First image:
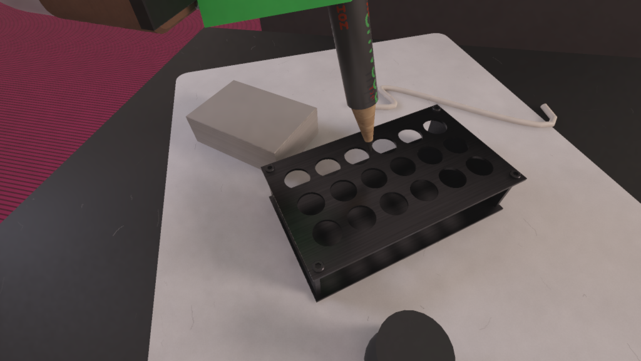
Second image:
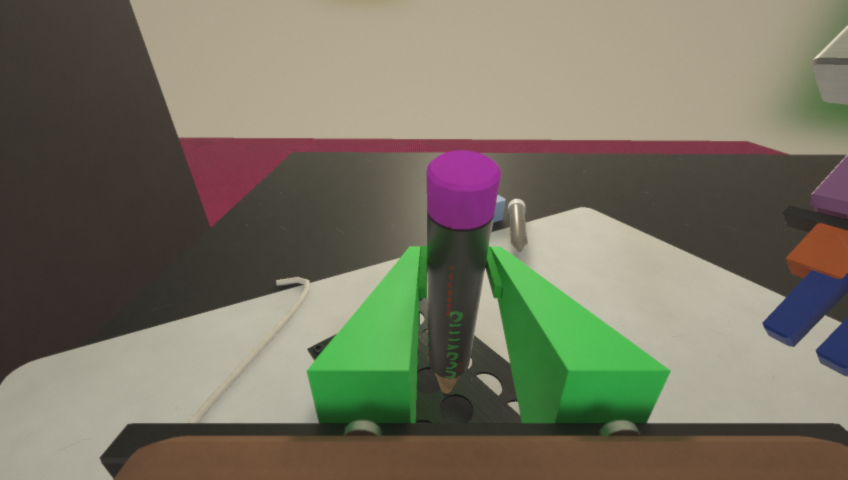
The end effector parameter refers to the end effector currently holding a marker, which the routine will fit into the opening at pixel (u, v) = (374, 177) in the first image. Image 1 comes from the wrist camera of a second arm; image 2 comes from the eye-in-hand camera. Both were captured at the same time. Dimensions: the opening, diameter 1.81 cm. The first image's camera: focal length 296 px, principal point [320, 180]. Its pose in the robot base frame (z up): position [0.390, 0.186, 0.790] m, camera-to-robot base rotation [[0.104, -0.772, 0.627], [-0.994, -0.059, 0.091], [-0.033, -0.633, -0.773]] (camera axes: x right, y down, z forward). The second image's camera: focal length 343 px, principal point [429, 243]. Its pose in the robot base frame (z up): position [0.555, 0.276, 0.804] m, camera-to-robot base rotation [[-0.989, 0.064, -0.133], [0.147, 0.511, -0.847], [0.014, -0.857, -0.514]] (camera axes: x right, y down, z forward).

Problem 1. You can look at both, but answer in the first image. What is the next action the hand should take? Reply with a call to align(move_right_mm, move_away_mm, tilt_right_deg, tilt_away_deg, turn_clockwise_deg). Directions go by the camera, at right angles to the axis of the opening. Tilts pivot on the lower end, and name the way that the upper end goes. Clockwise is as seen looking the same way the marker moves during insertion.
align(5.1, -6.9, 12, -1, 0)
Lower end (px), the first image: [370, 150]
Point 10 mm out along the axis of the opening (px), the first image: [375, 168]
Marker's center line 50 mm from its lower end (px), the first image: [359, 81]
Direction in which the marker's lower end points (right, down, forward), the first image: [0.23, 0.67, 0.71]
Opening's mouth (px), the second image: [456, 409]
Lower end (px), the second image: [445, 396]
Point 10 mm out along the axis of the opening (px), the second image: [457, 397]
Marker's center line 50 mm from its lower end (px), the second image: [449, 342]
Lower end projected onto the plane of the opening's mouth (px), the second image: [444, 418]
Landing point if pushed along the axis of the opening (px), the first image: [367, 169]
